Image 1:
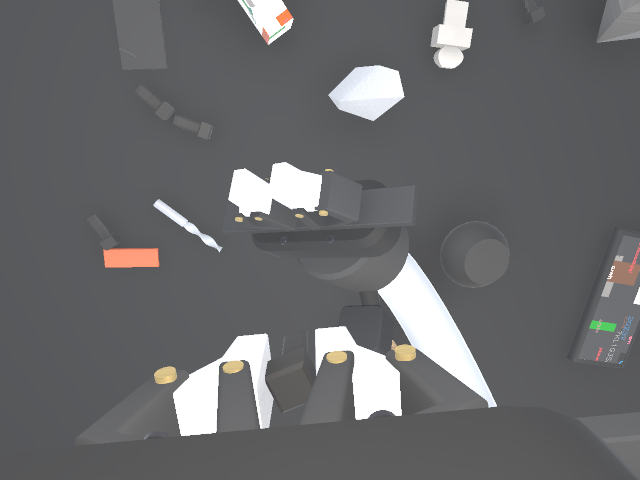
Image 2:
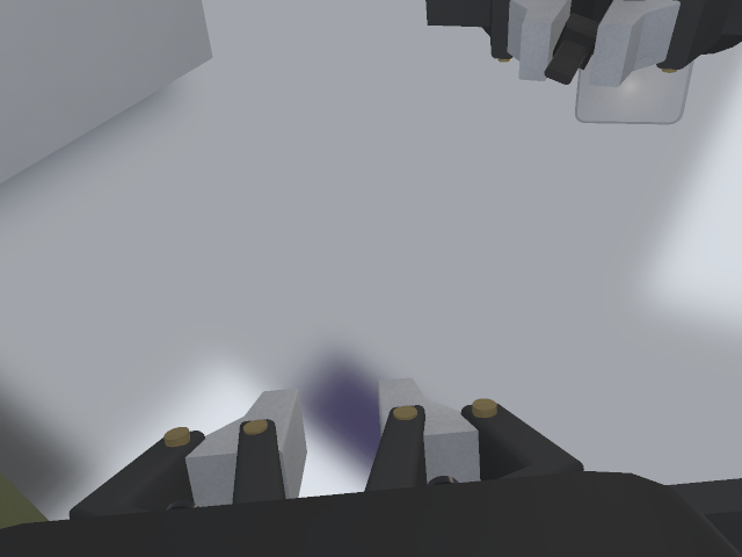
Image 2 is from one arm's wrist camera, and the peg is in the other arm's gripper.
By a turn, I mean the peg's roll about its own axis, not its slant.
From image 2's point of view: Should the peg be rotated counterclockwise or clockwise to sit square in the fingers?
Counterclockwise

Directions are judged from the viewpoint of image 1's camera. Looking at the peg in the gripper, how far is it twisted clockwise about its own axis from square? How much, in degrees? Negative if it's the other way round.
-18
